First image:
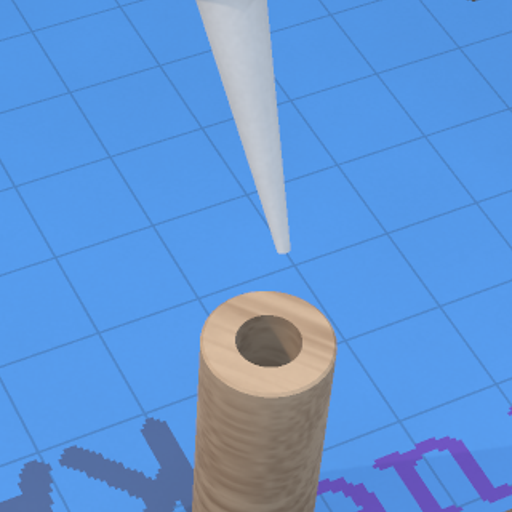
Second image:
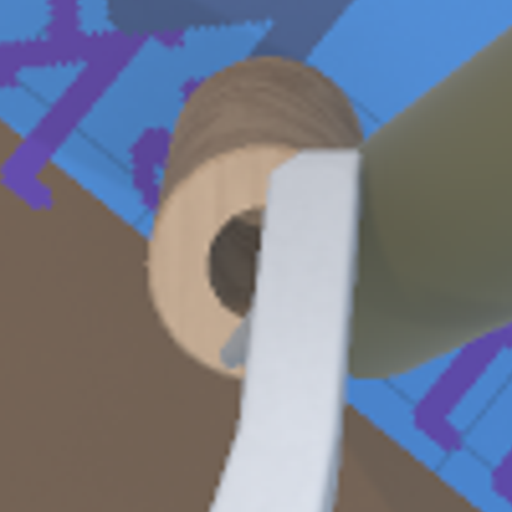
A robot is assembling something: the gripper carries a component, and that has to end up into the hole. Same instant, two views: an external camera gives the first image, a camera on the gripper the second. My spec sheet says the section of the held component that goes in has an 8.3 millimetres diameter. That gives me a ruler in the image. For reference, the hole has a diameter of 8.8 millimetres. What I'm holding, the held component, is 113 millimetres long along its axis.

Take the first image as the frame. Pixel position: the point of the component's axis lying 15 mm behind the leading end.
[260, 137]
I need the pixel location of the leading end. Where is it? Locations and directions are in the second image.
[231, 355]
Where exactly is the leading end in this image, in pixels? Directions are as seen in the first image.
[283, 250]
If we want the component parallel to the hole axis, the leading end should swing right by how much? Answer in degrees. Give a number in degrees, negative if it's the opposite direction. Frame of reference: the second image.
14
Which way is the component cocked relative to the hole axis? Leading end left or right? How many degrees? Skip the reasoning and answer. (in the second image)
14 degrees left
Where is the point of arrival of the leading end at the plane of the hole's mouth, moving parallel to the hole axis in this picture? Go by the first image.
[273, 357]
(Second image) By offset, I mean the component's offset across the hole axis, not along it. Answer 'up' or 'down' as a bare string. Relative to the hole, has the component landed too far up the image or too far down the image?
down
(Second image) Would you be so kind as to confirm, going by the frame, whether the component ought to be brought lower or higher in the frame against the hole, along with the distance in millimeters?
Higher, 2 mm
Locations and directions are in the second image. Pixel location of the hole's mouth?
[265, 264]
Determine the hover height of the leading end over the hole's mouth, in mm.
21
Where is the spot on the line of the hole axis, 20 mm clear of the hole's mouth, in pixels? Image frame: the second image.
[263, 330]
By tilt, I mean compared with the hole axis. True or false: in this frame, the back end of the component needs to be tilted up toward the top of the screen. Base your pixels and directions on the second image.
False
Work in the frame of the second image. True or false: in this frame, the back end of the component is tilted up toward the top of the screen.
True
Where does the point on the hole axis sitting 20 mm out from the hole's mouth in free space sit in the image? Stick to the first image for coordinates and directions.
[278, 237]
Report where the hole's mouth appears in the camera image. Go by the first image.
[268, 341]
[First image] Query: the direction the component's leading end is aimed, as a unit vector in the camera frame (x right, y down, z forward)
[0.19, 0.85, 0.48]
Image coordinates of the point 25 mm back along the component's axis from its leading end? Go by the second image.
[323, 298]
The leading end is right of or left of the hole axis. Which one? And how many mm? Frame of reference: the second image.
2 mm left
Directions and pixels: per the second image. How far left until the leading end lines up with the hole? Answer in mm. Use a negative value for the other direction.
-2
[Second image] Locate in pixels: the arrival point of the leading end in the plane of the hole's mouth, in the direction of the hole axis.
[236, 285]
